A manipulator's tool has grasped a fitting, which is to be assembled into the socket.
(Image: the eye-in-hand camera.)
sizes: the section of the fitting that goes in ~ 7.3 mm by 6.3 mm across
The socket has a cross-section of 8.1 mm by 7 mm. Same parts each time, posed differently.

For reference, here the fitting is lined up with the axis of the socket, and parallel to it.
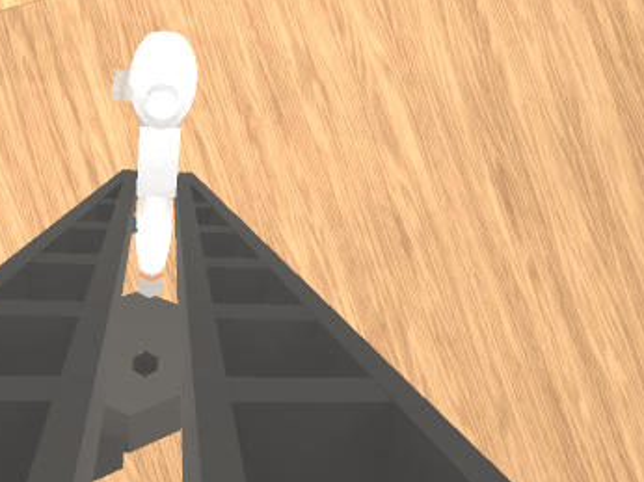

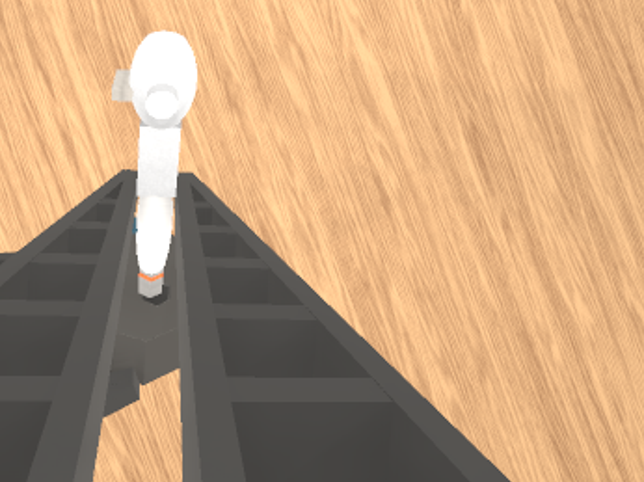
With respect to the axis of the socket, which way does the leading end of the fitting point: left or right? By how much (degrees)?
0 degrees
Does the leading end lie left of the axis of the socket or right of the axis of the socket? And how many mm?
1.8 mm left
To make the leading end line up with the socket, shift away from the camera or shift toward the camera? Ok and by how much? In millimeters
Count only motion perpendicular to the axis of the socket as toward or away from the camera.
0.9 mm away
